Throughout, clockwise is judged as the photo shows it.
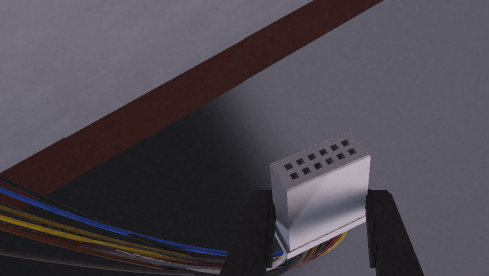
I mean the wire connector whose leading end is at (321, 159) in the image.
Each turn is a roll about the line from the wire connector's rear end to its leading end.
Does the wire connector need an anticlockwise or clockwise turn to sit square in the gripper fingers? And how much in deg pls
Clockwise, 29°
